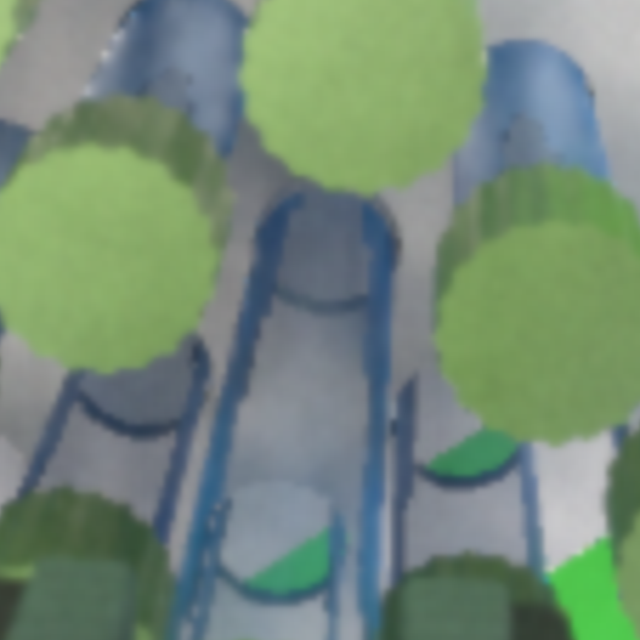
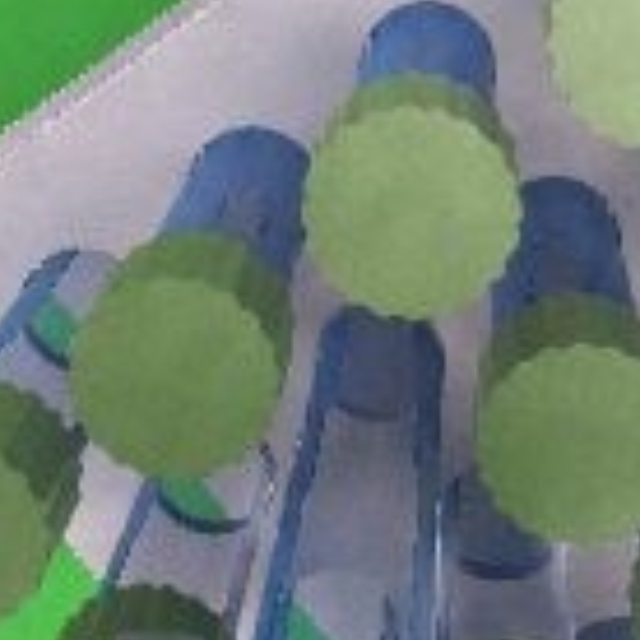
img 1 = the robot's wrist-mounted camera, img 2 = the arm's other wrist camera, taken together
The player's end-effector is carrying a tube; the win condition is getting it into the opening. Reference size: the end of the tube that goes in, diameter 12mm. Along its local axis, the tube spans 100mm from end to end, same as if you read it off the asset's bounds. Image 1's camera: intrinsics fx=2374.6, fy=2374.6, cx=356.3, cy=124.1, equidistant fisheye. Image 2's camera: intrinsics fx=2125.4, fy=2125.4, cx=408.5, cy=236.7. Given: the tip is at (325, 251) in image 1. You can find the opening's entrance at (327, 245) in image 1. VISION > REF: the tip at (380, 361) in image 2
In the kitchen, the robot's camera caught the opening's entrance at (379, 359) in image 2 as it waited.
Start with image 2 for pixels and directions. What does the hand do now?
It's lined up and straight, so guide it straight in.
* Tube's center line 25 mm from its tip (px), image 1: (311, 352)
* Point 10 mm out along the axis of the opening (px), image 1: (322, 281)
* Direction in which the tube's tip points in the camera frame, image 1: [0.03, -0.25, 0.97]
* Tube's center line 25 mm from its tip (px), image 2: (368, 453)
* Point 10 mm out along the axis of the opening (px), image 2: (375, 393)
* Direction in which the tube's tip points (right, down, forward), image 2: [0.03, -0.25, 0.97]
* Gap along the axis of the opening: 1.3 mm
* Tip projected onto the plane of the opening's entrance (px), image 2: (381, 357)
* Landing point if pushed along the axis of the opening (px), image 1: (325, 247)
